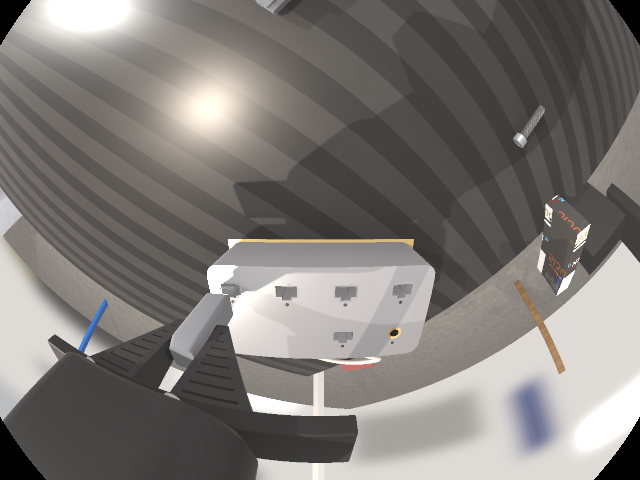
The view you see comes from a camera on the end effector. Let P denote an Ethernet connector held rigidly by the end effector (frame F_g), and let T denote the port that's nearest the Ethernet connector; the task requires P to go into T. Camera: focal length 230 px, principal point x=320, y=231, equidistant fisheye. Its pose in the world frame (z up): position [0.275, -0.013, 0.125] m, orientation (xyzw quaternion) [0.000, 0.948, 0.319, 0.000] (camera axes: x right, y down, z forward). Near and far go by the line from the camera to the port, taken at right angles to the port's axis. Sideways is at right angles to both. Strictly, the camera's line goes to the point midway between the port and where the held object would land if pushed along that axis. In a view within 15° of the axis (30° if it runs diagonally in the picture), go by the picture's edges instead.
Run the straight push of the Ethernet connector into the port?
Yes. It's lined up and straight, so slide it straight in.
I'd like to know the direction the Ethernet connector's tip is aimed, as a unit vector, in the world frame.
[0.00, 0.38, -0.92]
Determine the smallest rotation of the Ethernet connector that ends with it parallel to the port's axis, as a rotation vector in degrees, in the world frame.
[0, 0, 0]
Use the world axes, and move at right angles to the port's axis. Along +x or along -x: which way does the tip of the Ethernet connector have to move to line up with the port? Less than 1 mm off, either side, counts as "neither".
neither
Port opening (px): x=230, y=289
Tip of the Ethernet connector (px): x=229, y=291
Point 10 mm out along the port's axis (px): x=224, y=297
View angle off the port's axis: 37°
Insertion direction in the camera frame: [0.00, -0.26, 0.97]
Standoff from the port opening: 2 mm
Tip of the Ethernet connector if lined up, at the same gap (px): x=229, y=290
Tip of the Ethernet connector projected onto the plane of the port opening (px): x=230, y=289
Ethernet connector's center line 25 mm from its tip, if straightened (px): x=212, y=315
